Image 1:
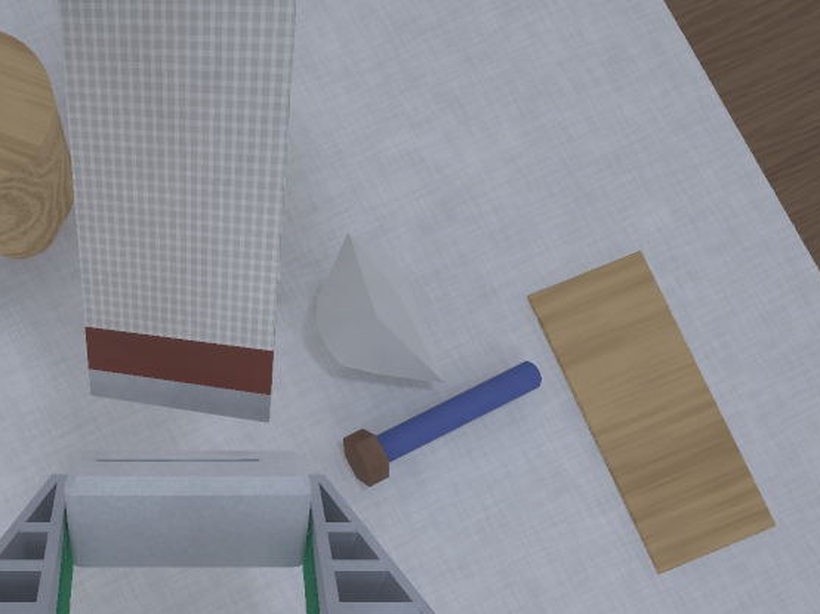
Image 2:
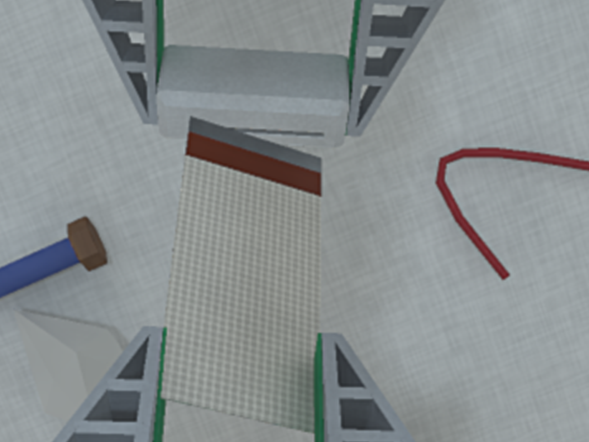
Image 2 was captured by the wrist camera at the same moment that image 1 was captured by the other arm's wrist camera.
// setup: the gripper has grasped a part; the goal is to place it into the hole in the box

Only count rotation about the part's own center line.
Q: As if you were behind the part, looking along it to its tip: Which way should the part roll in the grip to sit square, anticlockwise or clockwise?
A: Anticlockwise
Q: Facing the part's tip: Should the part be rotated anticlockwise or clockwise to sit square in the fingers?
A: Clockwise
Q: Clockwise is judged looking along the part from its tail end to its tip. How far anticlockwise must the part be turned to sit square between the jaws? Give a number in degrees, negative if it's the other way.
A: 18.3
